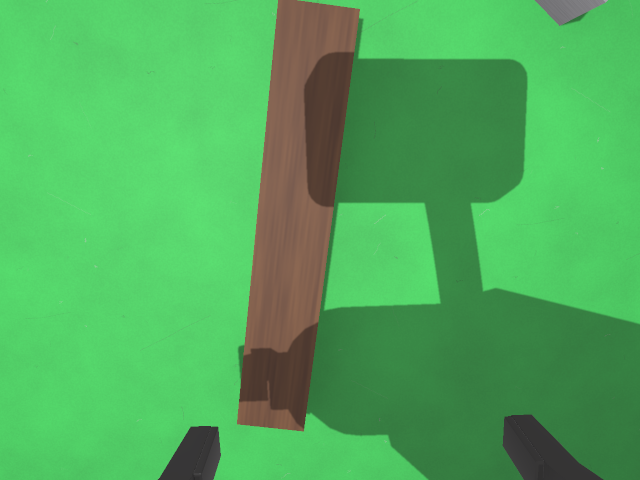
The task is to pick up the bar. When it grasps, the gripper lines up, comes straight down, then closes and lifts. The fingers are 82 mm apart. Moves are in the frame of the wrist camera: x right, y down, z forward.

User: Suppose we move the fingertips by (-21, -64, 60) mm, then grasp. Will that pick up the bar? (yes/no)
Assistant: yes

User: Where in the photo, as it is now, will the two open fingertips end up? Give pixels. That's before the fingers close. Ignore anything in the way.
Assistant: (203, 226) and (395, 220)
